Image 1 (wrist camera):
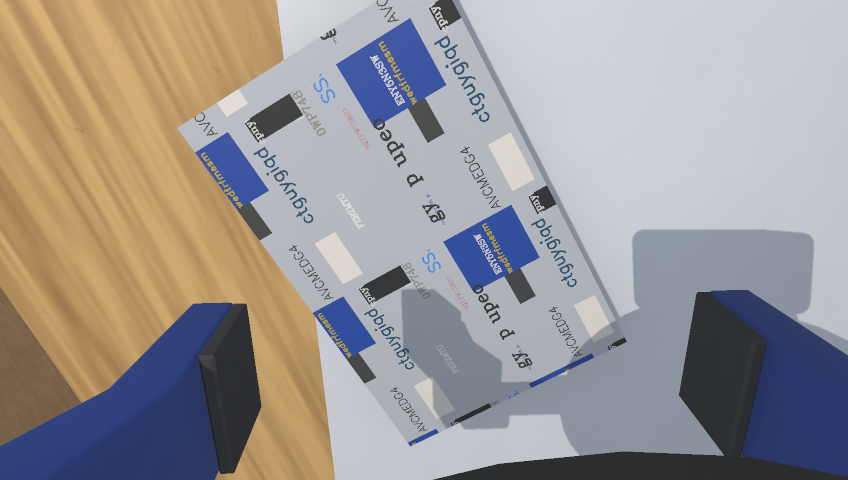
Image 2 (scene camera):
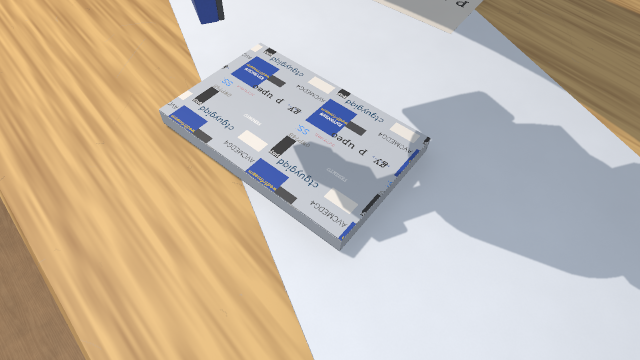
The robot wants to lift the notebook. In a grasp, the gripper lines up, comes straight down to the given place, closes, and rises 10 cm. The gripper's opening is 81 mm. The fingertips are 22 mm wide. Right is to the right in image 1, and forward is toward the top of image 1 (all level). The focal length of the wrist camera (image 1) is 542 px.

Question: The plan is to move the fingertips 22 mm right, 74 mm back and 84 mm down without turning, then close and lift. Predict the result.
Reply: A finger hits the notebook on the way in.

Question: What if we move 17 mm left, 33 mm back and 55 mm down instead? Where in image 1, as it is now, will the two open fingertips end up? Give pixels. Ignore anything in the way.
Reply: (260, 351) and (527, 344)

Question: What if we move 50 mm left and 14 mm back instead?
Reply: (1, 421) and (419, 409)

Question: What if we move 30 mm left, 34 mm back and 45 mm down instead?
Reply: (204, 375) and (488, 368)

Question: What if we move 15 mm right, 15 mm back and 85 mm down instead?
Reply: (370, 257) and (604, 251)

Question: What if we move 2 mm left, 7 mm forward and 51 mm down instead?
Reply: (296, 230) and (594, 224)

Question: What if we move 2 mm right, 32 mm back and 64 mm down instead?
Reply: (326, 333) and (579, 326)
